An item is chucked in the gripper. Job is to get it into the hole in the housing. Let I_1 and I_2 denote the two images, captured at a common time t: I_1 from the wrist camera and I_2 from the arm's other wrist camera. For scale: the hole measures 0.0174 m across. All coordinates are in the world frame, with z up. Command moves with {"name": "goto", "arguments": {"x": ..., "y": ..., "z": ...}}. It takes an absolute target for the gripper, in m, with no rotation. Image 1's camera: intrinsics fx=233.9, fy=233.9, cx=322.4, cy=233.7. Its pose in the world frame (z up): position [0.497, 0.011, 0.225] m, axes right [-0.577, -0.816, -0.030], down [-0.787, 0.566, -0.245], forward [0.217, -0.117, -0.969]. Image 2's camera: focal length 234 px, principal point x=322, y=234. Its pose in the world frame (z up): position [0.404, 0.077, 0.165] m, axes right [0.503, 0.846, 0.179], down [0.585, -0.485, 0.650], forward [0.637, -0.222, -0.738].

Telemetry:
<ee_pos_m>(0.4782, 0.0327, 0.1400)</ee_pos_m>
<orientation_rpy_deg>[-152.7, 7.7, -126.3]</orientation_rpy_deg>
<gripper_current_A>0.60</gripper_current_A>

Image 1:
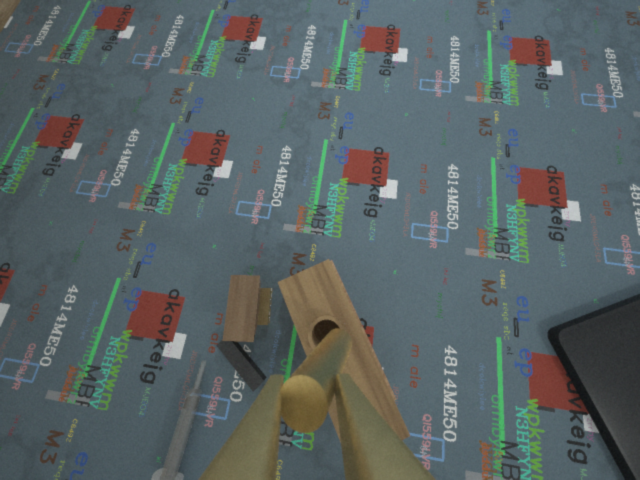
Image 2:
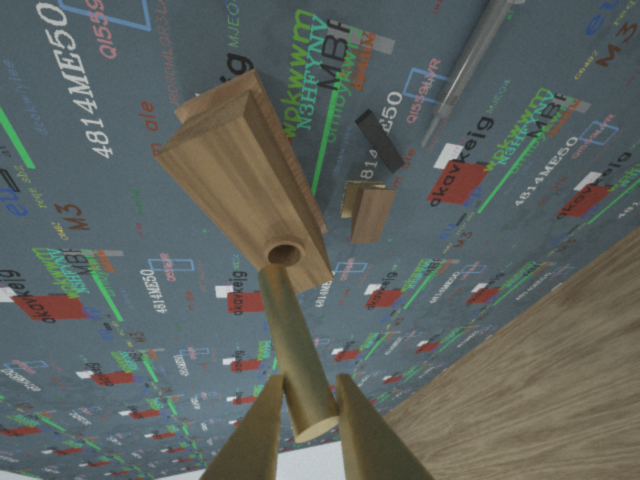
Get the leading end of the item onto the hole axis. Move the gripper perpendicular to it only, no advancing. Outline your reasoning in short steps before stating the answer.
Now at (0.4782, 0.0327, 0.1400)
Move by (0.0050, 0.0045, 0.0000)
x: 0.4782 + 0.0050 = 0.4832
y: 0.0327 + 0.0045 = 0.0372
z: 0.1400 + 0.0000 = 0.1400
Final answer: {"name": "goto", "arguments": {"x": 0.4832, "y": 0.0372, "z": 0.1400}}
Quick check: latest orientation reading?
[-152.7, 7.7, -126.3]
